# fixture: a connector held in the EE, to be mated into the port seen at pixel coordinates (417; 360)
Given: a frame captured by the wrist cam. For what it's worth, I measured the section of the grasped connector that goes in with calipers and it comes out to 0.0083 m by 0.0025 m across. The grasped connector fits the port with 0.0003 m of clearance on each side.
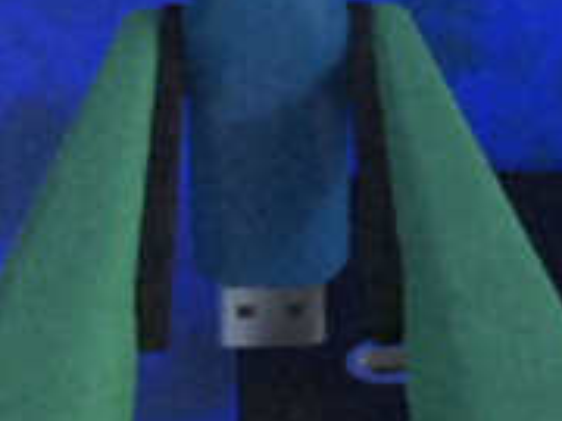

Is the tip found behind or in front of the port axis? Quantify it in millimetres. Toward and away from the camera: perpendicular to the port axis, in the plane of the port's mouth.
in front, 0.4 mm
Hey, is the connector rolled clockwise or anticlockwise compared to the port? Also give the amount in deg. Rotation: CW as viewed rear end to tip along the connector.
0°
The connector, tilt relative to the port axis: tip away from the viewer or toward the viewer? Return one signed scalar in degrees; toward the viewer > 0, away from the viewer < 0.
0
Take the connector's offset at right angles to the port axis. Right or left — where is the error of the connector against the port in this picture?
Left
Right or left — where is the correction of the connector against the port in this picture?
Right
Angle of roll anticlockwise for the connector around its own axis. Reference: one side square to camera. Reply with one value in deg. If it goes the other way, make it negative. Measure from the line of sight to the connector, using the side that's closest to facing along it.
0
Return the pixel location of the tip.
x=270, y=338
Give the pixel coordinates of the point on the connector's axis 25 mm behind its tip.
x=265, y=41
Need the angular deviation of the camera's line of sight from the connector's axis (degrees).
55°
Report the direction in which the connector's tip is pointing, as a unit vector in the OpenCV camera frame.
[0.01, 0.95, 0.30]
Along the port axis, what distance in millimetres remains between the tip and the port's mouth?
2.2 mm
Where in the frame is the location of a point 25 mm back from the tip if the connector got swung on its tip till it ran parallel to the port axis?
x=265, y=41
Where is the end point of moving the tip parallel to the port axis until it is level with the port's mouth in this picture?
x=270, y=363
